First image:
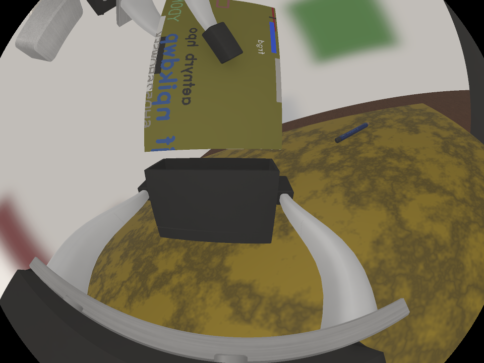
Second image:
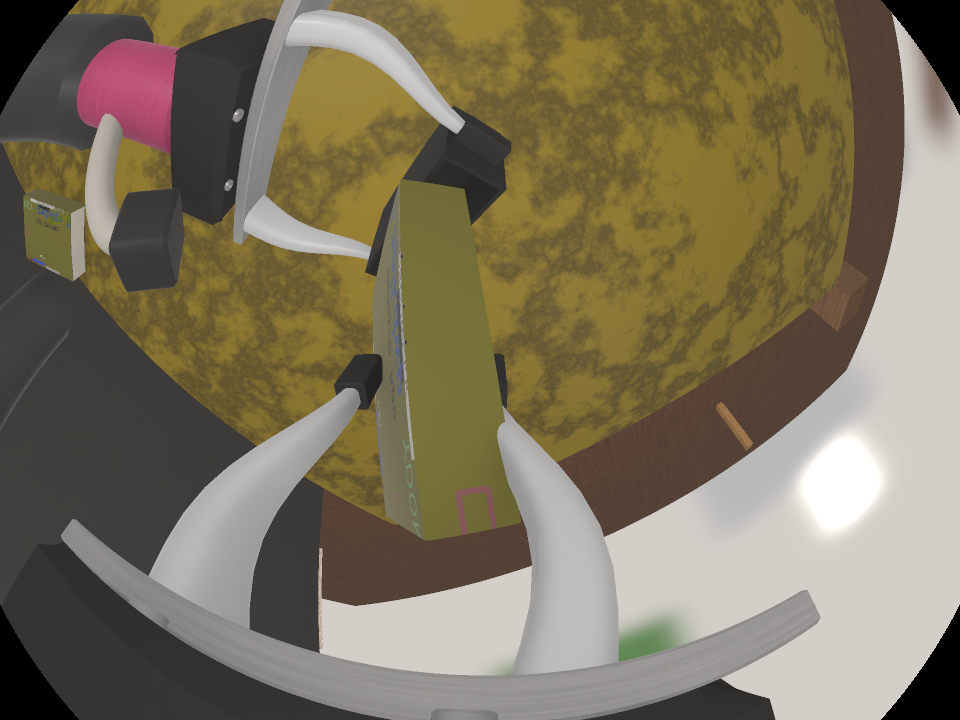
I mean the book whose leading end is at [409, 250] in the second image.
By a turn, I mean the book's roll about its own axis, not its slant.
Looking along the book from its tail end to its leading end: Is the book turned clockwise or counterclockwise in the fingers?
clockwise
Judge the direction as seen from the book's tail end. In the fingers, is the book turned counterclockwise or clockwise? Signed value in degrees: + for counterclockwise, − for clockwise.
-23
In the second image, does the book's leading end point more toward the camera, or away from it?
away
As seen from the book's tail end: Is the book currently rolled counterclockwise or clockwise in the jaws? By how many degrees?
clockwise, 23 deg
